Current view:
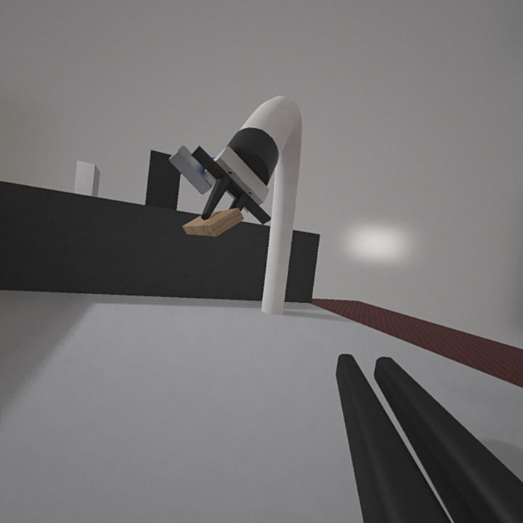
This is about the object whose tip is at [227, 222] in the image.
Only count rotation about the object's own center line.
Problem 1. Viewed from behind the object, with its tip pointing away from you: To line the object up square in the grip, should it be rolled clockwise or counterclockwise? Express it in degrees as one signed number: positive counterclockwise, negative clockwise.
-20
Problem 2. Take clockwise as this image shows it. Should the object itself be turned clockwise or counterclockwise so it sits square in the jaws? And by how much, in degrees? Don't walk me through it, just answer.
Counterclockwise, 20°
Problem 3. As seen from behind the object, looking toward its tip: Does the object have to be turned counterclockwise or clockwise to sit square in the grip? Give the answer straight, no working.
Clockwise
